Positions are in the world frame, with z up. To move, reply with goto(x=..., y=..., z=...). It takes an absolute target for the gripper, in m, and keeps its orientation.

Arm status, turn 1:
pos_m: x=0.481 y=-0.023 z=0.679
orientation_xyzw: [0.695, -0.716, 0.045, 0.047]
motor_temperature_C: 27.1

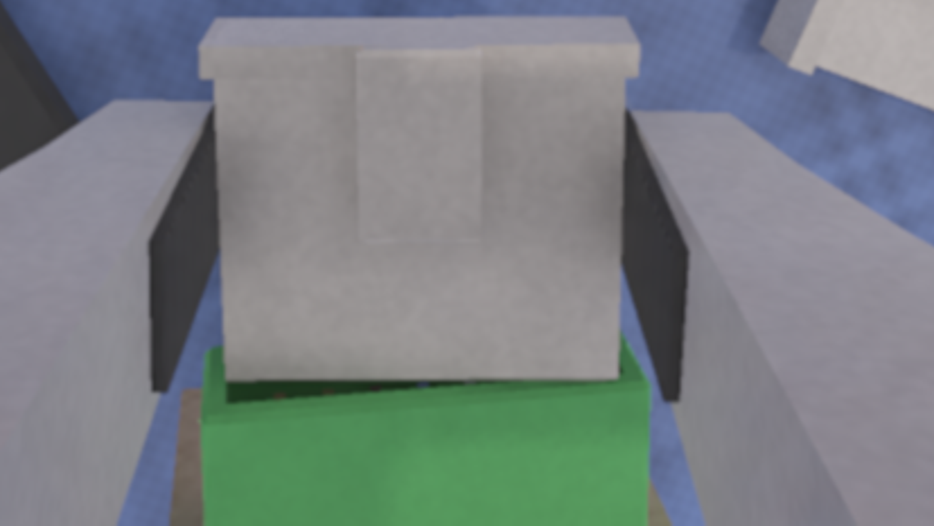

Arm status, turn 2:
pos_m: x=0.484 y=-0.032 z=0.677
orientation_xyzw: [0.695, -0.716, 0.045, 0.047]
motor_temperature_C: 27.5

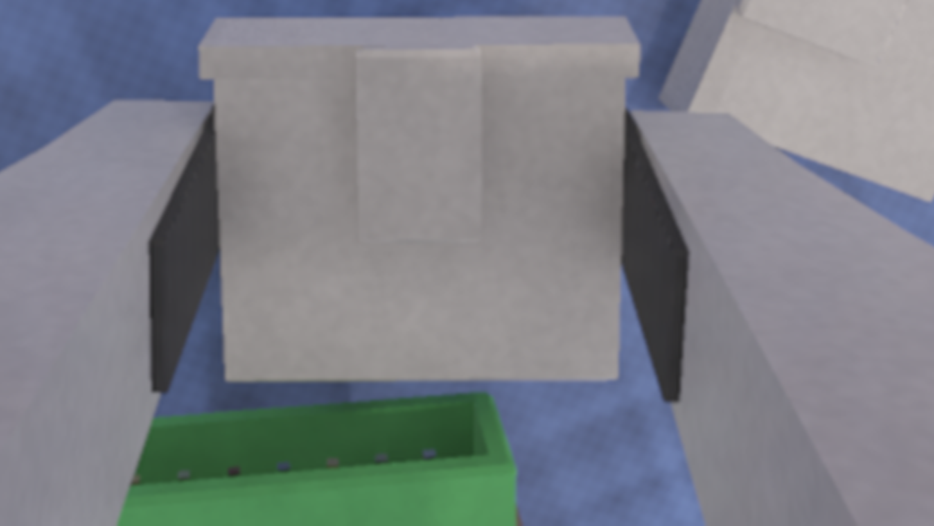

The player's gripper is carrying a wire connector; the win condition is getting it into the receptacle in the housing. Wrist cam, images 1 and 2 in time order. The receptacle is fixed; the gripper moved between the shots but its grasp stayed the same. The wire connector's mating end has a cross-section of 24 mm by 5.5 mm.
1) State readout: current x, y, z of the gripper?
x=0.484 y=-0.032 z=0.677
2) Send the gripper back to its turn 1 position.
goto(x=0.481, y=-0.023, z=0.679)
